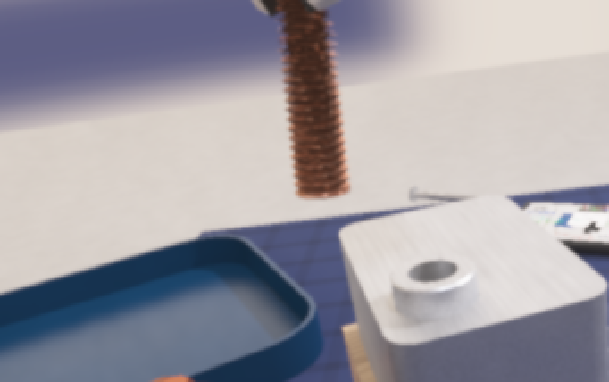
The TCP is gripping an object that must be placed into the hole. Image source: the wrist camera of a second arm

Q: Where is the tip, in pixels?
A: [323, 192]

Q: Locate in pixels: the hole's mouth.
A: [432, 271]

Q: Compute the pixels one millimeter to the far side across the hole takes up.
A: 1.7

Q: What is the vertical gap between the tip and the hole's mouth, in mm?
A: 27 mm

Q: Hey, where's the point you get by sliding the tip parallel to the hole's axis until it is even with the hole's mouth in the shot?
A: [346, 302]

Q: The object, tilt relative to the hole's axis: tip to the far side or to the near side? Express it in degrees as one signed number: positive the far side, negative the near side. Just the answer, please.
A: -4.8

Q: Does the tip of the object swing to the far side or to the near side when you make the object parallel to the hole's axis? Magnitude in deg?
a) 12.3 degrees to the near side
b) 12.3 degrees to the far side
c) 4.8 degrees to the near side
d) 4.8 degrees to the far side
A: d

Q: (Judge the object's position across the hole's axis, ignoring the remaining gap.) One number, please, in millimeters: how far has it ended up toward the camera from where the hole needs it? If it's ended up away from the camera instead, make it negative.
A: +9 mm

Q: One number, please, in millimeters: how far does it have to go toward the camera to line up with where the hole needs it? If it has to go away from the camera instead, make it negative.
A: -9 mm
